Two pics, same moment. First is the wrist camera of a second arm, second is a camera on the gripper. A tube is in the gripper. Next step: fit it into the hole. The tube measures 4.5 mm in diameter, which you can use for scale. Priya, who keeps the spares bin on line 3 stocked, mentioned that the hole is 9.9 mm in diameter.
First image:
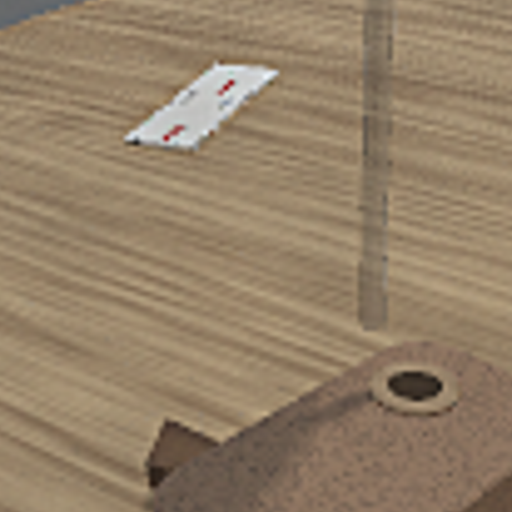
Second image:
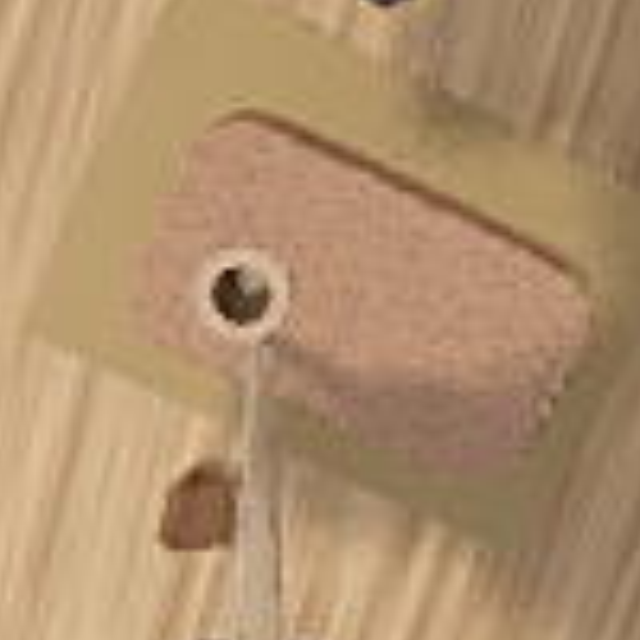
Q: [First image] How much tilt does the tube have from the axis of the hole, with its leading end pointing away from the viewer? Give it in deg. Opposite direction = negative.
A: 2
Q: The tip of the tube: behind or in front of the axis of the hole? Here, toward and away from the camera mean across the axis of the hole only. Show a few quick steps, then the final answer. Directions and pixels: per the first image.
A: Leading end at [372, 324], hole at [415, 385]
Gap along the axis ≈ 13.1 mm
Pushed straight in, it lands at [369, 389]
Its miss has a component of 6.7 px toward the viewer
Scale that way ≈ 3.03 px/mm
Offset = 6.7 / 3.03 = 2.2 mm
So: in front
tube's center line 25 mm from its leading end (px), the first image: [375, 191]
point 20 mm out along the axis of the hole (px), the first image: [422, 285]
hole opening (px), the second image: [241, 295]
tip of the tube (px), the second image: [262, 358]
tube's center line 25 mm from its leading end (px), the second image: [261, 403]
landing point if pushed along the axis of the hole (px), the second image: [265, 340]
